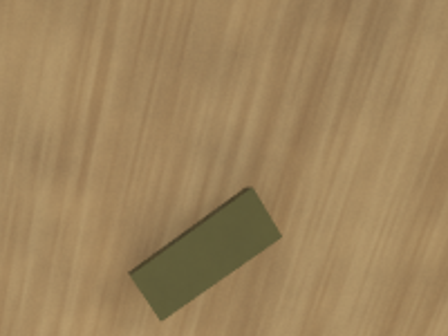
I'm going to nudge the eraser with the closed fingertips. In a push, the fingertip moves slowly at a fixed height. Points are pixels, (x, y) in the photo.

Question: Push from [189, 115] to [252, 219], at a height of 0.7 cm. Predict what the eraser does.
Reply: It slides, and turns clockwise by about 30° (seen from above).
